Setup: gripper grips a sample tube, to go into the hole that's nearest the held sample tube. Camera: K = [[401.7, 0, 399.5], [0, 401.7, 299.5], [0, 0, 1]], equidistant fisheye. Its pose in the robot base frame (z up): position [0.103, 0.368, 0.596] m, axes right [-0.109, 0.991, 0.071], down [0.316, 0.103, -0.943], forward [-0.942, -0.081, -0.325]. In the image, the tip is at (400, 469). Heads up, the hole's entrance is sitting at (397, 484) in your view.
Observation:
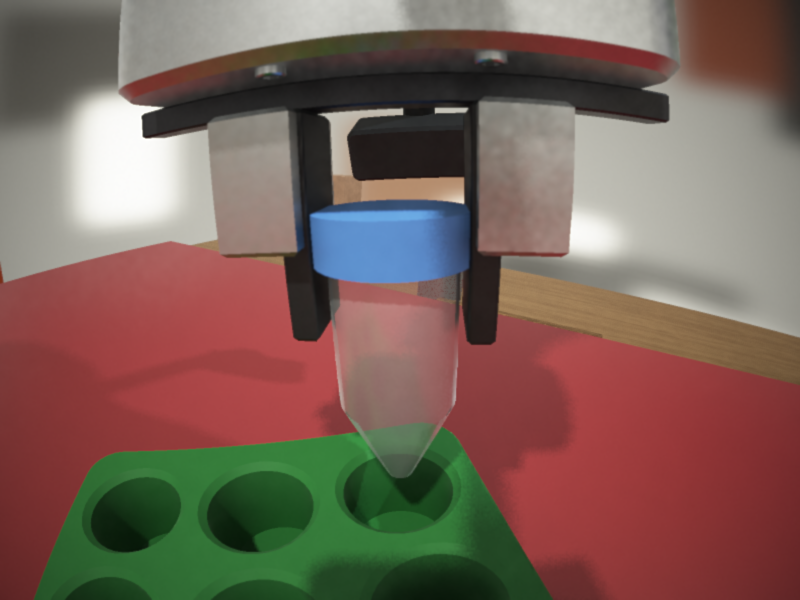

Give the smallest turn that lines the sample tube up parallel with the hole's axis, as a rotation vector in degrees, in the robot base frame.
[0, 0, 0]
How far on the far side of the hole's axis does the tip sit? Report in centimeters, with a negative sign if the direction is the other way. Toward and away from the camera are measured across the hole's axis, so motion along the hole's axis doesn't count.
+0.2
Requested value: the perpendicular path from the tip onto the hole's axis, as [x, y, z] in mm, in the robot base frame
[1.6, -0.6, -0.1]
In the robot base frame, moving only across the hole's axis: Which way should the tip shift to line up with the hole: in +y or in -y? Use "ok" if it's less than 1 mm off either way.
ok
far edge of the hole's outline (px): (396, 448)
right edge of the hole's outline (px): (453, 481)
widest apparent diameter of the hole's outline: 111 px
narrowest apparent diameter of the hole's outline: 78 px
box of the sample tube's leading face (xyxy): [387, 461, 412, 478]
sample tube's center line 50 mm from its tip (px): (394, 286)
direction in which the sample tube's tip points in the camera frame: [0.02, 0.94, 0.35]
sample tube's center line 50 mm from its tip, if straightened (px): (394, 286)
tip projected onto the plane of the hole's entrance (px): (400, 480)
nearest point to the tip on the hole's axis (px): (397, 473)
